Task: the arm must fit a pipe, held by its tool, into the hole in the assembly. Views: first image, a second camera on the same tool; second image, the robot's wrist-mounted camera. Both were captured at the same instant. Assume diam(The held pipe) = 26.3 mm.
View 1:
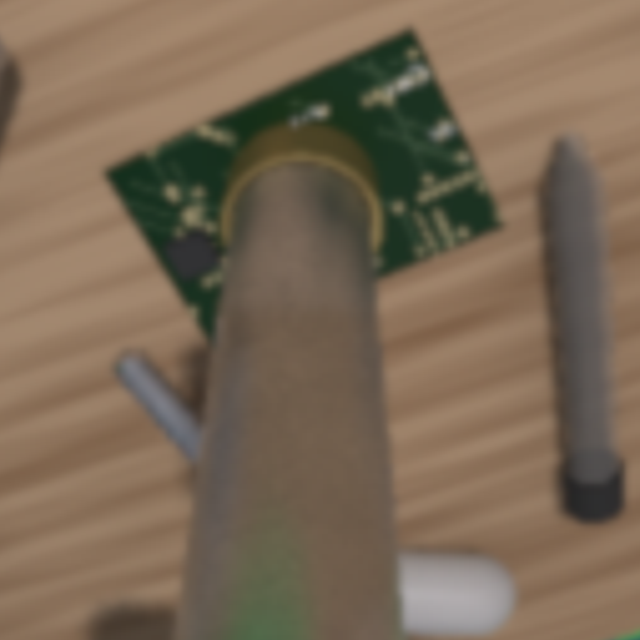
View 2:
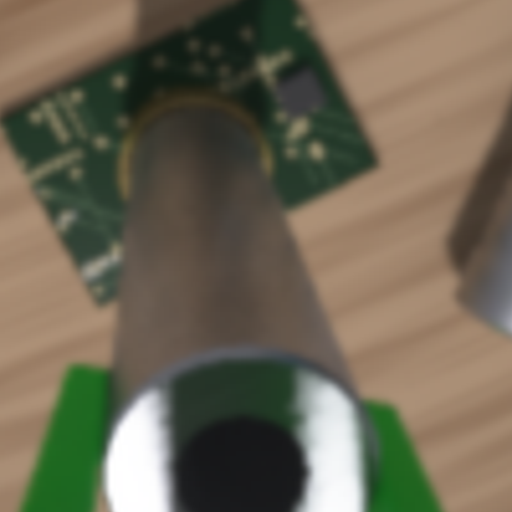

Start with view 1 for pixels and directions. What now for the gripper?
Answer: It's lined up and straight, so push it straight in.
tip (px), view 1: (301, 228)
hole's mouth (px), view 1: (301, 227)
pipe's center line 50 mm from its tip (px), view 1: (297, 376)
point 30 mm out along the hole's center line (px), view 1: (299, 310)
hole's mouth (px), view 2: (195, 172)
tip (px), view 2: (196, 172)
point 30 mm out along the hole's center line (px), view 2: (201, 208)
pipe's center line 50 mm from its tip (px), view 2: (206, 242)
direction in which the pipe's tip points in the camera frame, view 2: [-0.04, -0.04, 1.00]
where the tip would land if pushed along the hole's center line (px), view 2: (196, 172)
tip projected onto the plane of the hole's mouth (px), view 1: (301, 227)
